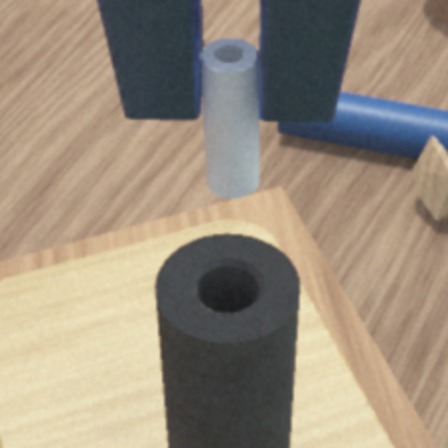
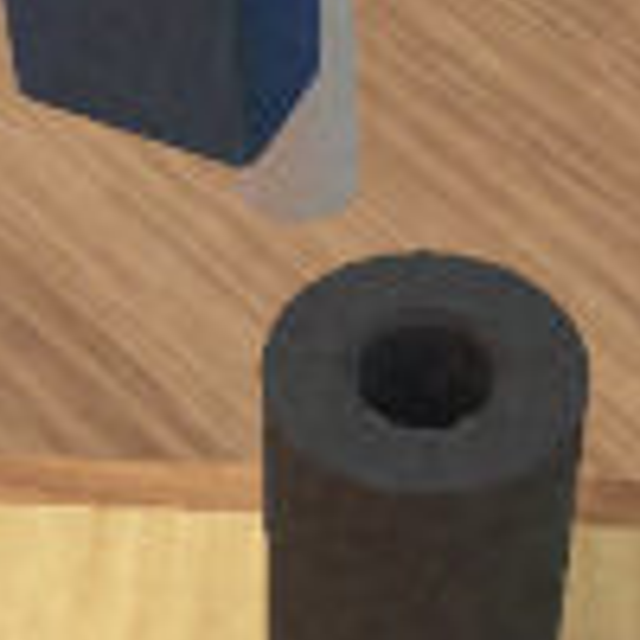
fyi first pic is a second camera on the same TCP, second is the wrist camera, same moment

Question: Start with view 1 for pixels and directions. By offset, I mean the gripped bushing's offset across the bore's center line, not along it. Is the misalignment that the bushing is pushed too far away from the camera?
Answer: Yes
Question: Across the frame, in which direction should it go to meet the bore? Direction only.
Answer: left
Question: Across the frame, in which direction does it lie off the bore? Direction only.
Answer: right
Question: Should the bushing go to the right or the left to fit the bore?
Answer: It should go to the left.
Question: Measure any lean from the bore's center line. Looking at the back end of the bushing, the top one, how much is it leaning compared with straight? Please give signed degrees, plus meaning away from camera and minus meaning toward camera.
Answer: +2°
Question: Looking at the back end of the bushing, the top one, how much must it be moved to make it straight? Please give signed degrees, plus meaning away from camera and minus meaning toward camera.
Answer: -2°
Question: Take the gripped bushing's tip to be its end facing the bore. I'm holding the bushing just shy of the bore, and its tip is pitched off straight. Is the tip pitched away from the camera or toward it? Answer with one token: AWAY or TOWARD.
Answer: TOWARD
